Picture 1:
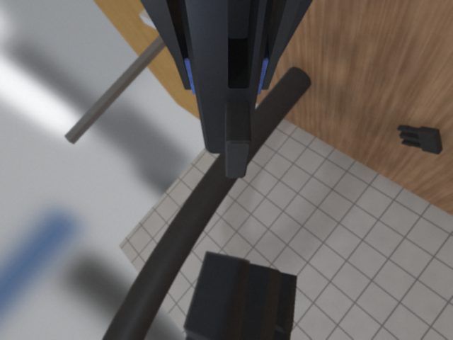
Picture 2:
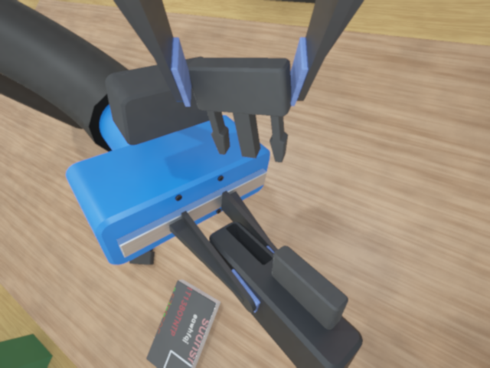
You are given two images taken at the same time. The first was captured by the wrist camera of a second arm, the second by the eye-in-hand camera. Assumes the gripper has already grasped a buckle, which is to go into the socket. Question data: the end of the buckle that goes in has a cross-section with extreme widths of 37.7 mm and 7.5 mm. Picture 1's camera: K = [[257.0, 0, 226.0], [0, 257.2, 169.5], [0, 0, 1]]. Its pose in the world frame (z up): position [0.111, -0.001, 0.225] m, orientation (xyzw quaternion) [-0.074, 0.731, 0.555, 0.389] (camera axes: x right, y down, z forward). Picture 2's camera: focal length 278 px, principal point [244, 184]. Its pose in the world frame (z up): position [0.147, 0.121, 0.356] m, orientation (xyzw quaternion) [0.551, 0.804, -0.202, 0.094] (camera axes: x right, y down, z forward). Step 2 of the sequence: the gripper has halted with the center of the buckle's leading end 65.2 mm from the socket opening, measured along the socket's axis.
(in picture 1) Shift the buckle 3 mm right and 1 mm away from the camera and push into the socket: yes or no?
No. That move goes the wrong way. Tilt the buckle's rear end 12° right, pivoting on its leading end. Roll it 29° clockwise, as seen from its rear end. Shift the buckle 3 mm left and 1 mm away from the camera. Then push it straight in.
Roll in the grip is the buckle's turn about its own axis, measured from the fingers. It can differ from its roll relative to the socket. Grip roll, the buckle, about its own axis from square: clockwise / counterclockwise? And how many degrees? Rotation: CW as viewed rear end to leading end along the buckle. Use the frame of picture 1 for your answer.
22° clockwise
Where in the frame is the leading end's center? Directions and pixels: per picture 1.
[260, 265]
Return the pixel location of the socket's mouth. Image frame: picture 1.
[240, 48]
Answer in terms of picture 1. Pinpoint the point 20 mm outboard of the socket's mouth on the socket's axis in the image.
[242, 100]
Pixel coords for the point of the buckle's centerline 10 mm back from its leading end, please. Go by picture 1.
[252, 316]
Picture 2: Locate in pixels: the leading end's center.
[251, 153]
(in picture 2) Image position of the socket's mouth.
[248, 242]
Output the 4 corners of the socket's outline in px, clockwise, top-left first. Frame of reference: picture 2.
[225, 228], [234, 222], [273, 258], [263, 265]
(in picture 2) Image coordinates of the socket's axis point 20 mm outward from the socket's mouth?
[248, 220]
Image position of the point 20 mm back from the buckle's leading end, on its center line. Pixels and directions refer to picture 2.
[245, 120]
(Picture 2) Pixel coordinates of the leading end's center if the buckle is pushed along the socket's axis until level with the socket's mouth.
[249, 238]
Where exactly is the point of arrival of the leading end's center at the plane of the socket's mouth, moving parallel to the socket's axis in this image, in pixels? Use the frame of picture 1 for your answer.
[250, 44]
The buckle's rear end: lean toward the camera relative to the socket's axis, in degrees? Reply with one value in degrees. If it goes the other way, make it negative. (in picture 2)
9
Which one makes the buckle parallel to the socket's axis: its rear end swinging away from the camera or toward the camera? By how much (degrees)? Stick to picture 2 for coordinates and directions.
9° away
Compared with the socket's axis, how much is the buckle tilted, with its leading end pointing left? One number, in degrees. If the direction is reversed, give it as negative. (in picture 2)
-9
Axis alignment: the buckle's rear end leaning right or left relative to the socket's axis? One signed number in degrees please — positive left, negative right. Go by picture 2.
9
